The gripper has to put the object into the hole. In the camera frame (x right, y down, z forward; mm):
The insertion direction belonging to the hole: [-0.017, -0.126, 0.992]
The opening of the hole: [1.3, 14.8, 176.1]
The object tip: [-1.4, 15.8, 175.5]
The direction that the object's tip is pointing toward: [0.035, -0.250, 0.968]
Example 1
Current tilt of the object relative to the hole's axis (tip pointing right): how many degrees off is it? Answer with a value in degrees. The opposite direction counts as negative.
3
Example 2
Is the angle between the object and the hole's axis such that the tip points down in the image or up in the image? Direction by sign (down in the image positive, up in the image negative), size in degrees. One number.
-7
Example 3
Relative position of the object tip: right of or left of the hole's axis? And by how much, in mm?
left, 3 mm
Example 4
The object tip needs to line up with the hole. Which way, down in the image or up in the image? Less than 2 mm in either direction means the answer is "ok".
ok
